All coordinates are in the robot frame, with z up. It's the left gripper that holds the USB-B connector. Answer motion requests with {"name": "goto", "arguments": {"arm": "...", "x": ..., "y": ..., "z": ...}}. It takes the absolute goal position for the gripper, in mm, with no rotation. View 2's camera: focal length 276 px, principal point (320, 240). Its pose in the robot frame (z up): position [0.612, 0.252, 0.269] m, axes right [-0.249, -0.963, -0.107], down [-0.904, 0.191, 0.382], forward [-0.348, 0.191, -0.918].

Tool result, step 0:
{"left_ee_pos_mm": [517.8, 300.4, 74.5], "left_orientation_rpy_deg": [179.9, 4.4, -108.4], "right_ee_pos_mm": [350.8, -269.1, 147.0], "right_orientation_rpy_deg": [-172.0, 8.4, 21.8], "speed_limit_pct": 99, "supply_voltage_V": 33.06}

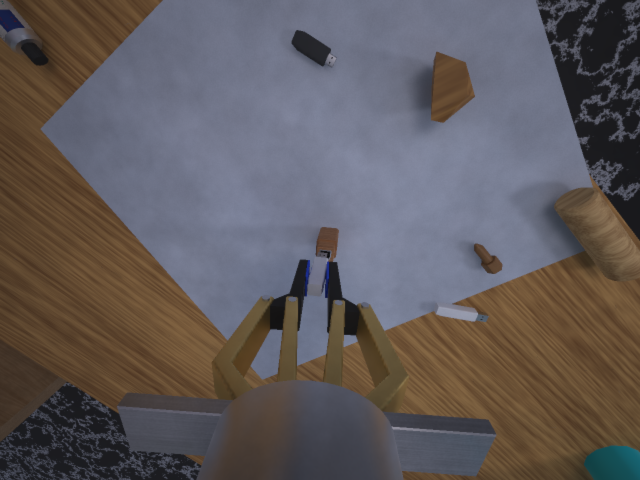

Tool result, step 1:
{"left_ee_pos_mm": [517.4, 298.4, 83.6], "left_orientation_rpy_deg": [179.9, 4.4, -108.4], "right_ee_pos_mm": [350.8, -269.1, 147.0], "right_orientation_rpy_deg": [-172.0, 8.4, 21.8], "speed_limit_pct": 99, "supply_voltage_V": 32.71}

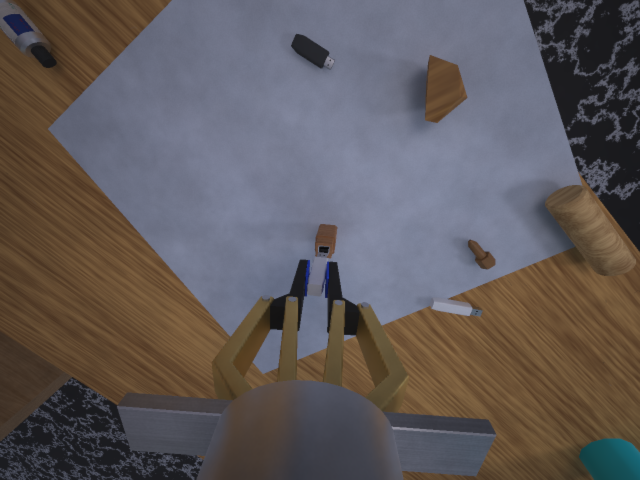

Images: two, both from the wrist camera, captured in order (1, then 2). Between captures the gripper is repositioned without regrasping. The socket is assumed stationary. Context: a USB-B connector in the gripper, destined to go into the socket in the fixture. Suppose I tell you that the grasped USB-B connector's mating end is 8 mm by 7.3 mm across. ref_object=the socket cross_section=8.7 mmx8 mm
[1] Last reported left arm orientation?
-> [179.9, 4.4, -108.4]
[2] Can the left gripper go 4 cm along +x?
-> {"name": "goto", "arguments": {"arm": "left", "x": 557.4, "y": 298.4, "z": 83.6}}
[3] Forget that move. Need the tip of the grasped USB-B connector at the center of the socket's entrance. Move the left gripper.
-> {"name": "goto", "arguments": {"arm": "left", "x": 517.6, "y": 298.3, "z": 72.6}}
